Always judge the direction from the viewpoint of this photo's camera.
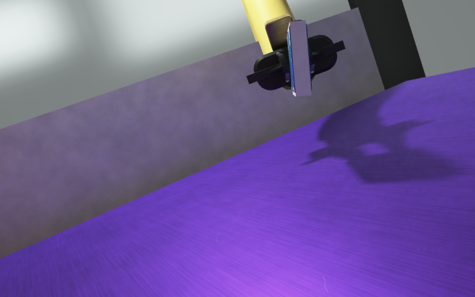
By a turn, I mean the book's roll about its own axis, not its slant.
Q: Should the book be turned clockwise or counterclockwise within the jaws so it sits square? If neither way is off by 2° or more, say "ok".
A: counterclockwise
